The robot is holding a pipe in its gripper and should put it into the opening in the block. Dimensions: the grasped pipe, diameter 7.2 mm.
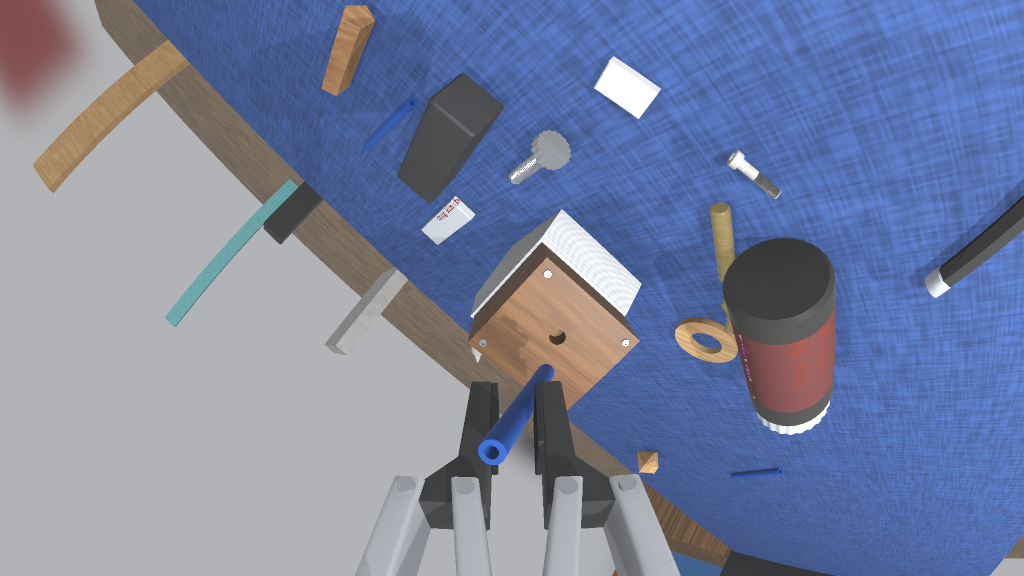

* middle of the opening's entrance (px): [557, 337]
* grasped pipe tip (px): [546, 372]
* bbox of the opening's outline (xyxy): [549, 329, 565, 344]
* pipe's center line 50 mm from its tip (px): [519, 411]
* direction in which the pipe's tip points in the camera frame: [0.24, -0.06, 0.97]
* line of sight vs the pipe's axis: 17 degrees
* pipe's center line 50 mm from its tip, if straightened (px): [556, 445]
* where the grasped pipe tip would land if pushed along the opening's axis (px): [541, 338]
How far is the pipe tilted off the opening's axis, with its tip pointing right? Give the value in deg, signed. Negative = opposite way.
10
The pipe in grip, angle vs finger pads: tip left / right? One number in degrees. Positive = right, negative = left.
13
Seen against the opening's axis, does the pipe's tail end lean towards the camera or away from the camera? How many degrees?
towards, 16 degrees
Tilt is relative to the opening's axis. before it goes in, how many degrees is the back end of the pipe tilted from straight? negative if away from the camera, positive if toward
+16°
